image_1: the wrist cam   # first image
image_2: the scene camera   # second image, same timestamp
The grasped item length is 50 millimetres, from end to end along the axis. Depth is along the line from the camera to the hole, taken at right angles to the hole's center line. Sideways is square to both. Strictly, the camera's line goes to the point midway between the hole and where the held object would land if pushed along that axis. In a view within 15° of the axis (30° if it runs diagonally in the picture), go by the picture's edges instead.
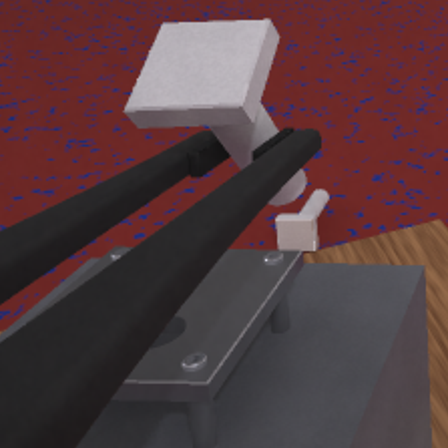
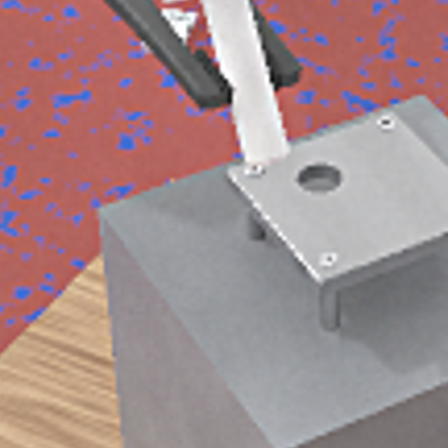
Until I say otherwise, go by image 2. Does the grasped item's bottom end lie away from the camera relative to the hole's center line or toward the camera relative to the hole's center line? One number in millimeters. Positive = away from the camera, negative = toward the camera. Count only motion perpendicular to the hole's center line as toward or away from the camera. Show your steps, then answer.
Image 2: tip at (269, 162), hole at (319, 178)
Image 1: tip at (285, 187), hole at (157, 331)
Let g be the gap along the axis, d the offset away from image 2's camera, and s the offset to the right in image 2
s ≈ -12.5 mm
In image 2 it looks 4.1 mm out along the axis: 0.78 g + 0.62 d + 0.01 s = 4.1
In image 1 it looks 24.3 mm out along the axis: 0.84 g - 0.26 d + 0.47 s = 24.3
Solving: g = 27.4 mm, d = -27.6 mm
Final answer: -27.6
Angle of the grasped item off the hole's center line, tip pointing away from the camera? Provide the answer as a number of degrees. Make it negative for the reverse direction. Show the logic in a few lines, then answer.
If it were straight, the grasped item would be seen about 52° from end-on
It's seen about 84° from end-on
Its rear end leans 84 - 52 = 32° away from the camera, so its tip points toward the camera
Final answer: -32
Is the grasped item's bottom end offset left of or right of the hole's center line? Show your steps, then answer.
Tip at (269, 162), hole at (319, 178)
Gap along the axis ≈ 27.3 mm
Pushed straight in, it lands at (272, 249)
Its miss has a component of 49.4 px left
Scale that way ≈ 3.94 px/mm
Offset = 49.4 / 3.94 = 12.5 mm
Final answer: left
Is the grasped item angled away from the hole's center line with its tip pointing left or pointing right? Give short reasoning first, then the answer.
Tip at (269, 162)
30 mm back along its center line: (236, 41)
If it were straight, that would be at (265, 60)
The difference has a component of 29.6 px left
At about 4.26 px/mm, that's 29.6 / 4.26 = 6.9 mm
Its rear end leans asin(6.9 / 30) = 13° that way, so its tip points right
Final answer: right
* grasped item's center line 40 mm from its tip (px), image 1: (219, 91)
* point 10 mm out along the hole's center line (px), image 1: (151, 293)
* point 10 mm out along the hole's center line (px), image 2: (319, 147)
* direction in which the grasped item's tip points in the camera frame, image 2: [0.26, 0.96, 0.06]
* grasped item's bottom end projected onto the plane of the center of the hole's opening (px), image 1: (294, 286)
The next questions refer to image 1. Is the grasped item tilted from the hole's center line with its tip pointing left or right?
right
